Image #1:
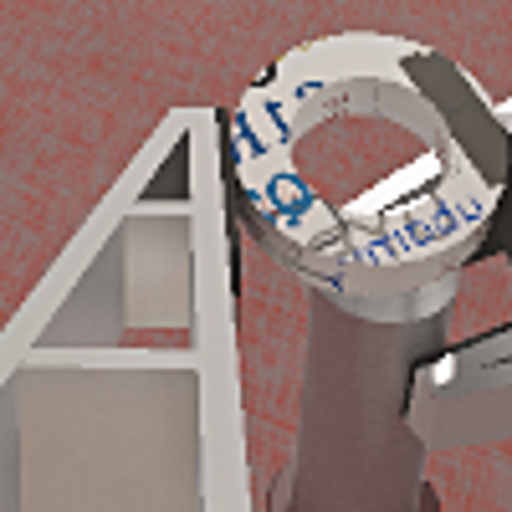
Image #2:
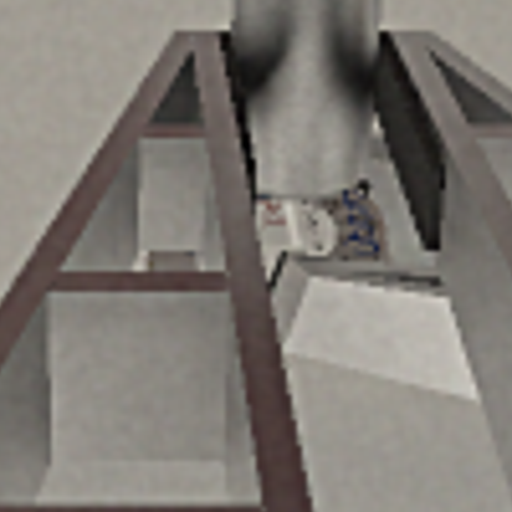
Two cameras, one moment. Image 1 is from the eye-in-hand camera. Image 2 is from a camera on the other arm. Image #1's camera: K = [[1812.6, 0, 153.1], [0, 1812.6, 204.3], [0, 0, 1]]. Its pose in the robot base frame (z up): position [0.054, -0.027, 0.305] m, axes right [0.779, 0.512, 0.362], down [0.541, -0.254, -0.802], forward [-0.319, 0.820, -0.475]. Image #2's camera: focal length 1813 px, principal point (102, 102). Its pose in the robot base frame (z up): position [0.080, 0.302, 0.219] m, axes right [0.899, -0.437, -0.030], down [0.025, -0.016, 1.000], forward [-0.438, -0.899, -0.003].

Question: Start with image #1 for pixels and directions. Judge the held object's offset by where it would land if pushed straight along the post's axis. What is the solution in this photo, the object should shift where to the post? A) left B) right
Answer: B
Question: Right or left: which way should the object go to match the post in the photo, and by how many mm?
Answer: Right, 3 mm
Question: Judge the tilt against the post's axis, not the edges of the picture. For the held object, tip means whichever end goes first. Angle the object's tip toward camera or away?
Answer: toward
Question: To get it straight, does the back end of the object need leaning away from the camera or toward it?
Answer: Away from the camera
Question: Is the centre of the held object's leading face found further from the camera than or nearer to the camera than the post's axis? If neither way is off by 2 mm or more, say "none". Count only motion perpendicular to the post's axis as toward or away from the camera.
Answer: none
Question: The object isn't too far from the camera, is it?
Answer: Yes, it is.
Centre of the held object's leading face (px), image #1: (362, 180)
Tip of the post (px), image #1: (387, 254)
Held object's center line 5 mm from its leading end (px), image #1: (368, 151)
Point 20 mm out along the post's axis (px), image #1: (408, 100)
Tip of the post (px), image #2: (297, 178)
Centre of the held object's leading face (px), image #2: (264, 242)
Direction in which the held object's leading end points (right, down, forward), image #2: [-0.22, -0.83, -0.51]
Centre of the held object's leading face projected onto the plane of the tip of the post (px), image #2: (267, 170)
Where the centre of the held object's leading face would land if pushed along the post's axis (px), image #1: (355, 242)
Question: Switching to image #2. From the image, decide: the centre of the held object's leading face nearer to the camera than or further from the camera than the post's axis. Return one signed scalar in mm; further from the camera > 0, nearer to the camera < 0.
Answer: 2
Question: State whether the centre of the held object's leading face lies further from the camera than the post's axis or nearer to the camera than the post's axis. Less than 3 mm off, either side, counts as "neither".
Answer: neither
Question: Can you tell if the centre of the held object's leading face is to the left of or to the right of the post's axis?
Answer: Left
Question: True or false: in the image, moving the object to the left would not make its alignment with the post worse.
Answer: False
